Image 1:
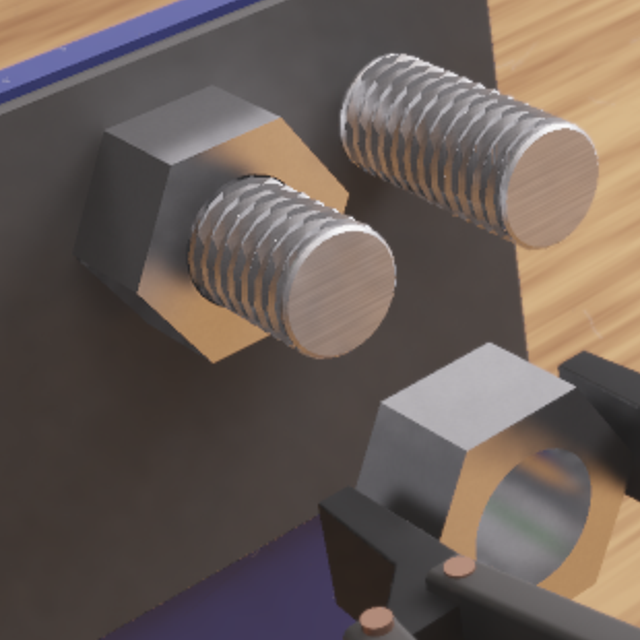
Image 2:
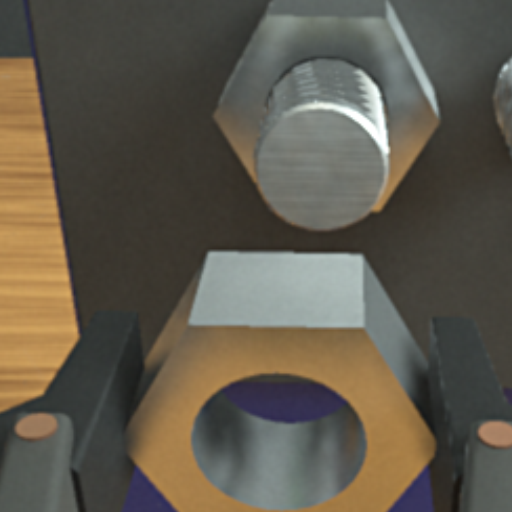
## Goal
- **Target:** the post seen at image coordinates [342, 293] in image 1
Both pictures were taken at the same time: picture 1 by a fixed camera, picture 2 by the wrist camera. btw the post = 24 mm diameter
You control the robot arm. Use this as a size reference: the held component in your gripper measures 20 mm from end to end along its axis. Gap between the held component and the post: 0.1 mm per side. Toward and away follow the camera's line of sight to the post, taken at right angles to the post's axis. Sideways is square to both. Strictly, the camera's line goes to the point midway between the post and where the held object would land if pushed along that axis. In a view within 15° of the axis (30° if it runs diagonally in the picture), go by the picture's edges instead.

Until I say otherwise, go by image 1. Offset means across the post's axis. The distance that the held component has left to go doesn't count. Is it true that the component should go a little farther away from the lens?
No

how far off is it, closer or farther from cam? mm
farther, 12.7 mm

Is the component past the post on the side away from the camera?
Yes

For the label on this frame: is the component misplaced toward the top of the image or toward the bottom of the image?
Bottom

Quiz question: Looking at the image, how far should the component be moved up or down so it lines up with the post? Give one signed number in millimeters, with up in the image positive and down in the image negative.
+16.6 mm

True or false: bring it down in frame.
False
